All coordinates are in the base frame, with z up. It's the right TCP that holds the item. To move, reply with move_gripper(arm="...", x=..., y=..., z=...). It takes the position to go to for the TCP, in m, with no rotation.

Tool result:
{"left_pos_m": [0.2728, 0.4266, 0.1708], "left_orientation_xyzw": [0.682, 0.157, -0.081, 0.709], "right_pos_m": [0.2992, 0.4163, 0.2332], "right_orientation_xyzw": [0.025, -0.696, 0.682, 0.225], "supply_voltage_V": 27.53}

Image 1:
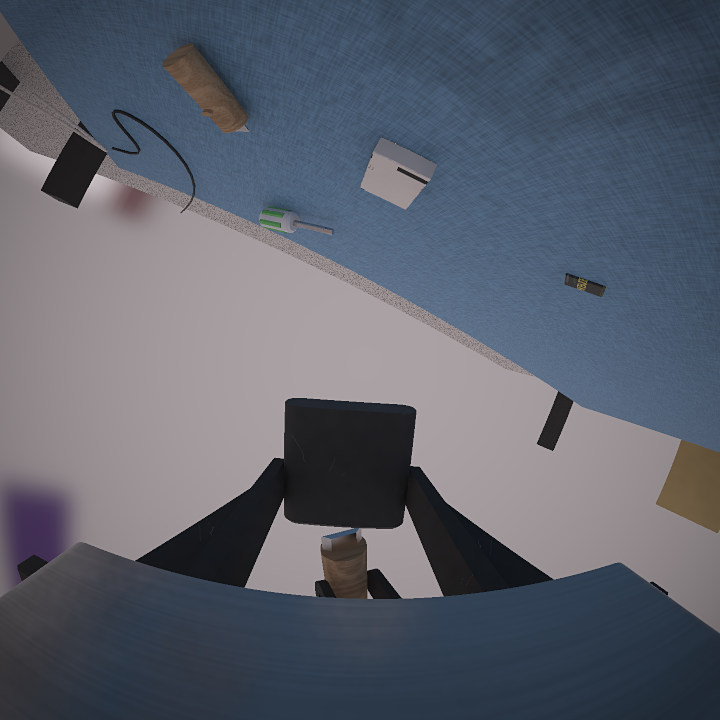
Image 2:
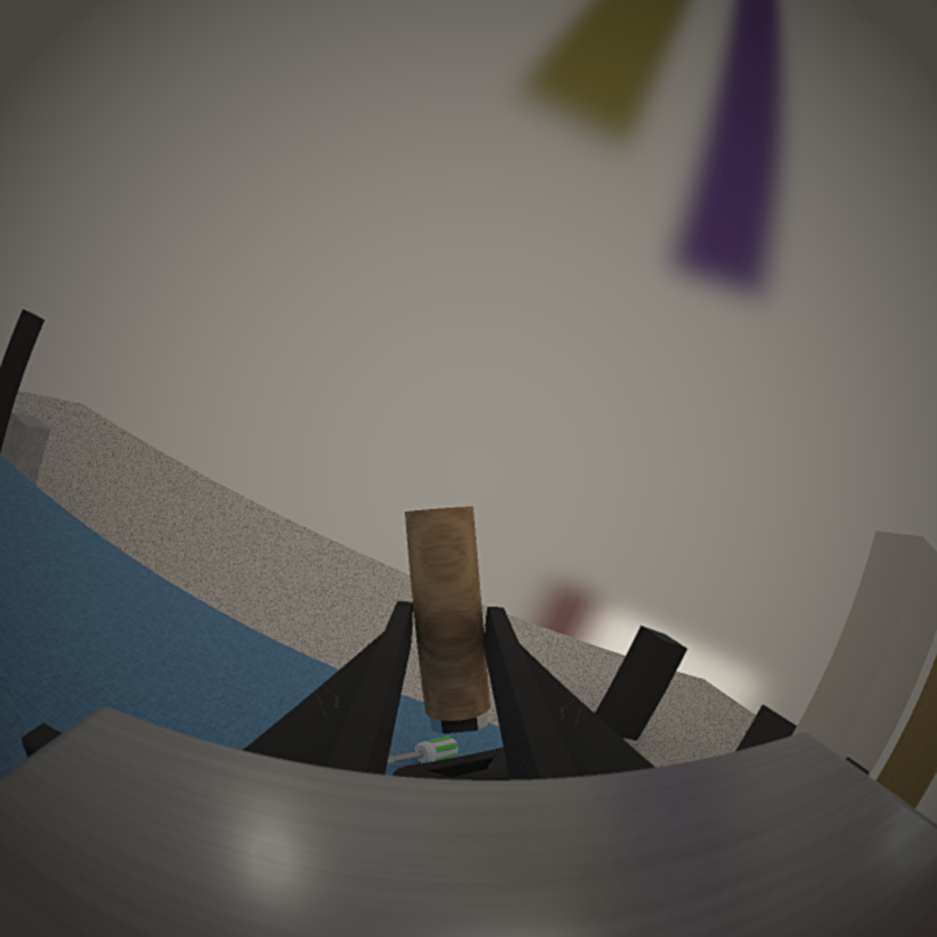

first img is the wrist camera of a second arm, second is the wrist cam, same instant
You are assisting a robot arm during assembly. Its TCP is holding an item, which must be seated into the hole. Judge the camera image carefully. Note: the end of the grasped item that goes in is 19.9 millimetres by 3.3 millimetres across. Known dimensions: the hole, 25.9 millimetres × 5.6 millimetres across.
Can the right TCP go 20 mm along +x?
move_gripper(arm="right", x=0.3192, y=0.4163, z=0.2332)
